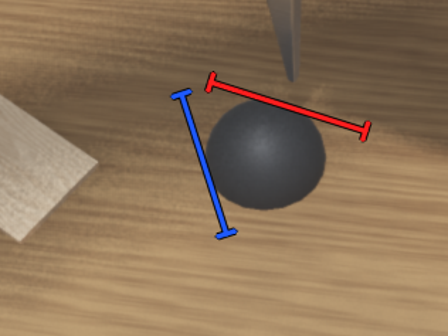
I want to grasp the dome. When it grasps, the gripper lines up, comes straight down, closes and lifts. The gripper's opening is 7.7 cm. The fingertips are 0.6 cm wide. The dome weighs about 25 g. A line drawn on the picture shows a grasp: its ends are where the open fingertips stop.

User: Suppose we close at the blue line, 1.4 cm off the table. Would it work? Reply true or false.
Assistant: false
